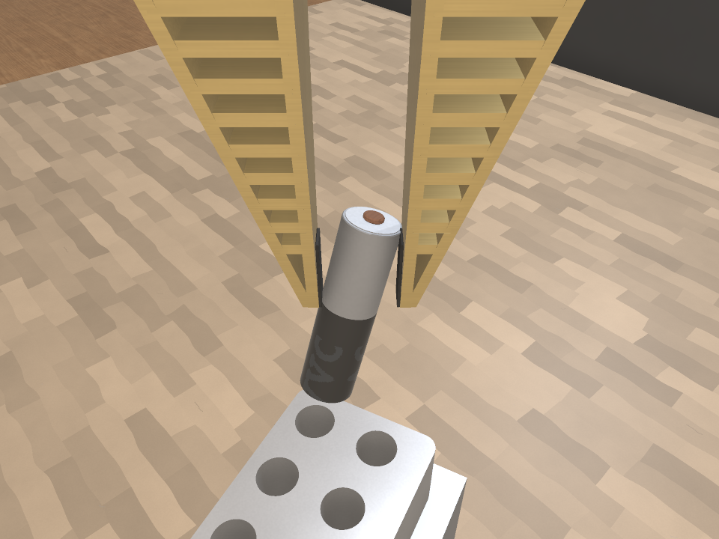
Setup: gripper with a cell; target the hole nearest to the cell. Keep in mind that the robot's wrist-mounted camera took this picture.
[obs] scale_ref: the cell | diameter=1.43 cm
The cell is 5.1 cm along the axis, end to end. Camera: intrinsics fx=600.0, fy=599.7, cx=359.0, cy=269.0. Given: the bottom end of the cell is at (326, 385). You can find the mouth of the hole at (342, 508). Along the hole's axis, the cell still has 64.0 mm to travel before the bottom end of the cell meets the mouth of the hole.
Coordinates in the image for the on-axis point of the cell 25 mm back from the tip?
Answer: (347, 309)

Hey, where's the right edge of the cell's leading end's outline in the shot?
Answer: (352, 388)

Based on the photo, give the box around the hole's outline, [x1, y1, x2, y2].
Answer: [320, 487, 365, 529]

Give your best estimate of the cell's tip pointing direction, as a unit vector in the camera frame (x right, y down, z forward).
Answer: [-0.24, 0.84, 0.48]

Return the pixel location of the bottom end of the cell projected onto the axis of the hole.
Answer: (338, 385)

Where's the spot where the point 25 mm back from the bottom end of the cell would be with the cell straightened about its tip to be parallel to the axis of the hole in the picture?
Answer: (322, 318)

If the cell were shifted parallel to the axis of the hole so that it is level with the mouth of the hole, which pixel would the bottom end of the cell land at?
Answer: (333, 508)

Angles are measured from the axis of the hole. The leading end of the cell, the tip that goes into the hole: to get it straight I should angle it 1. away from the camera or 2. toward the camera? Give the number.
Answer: 1

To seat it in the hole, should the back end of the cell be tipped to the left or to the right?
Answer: left

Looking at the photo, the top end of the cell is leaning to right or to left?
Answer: right
